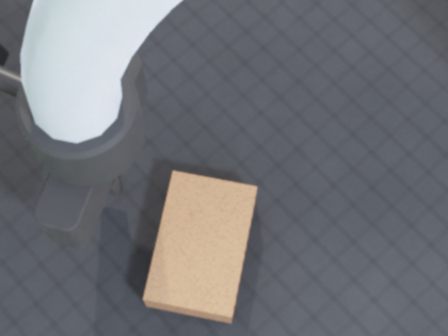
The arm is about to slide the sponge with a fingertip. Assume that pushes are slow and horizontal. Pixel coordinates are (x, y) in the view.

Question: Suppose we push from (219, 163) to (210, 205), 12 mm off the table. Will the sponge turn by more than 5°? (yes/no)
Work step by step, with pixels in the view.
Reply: In the view, it goes mostly down.
The center of mass is at (201, 246).
The push's line passes through the center of mass.
Pushing down, through the center of mass, slides it with almost no turn.
Answer: no
